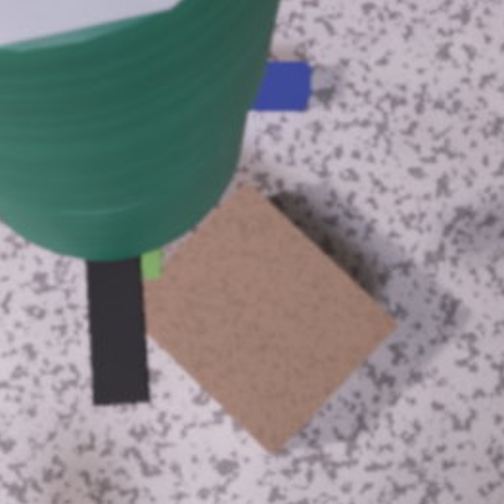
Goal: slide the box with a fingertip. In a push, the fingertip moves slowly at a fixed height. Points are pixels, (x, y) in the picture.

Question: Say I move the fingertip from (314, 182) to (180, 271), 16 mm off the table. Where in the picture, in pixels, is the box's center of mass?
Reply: (257, 319)

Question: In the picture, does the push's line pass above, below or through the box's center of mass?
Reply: Above it

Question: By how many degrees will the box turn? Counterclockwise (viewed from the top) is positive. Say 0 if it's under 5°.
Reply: 45
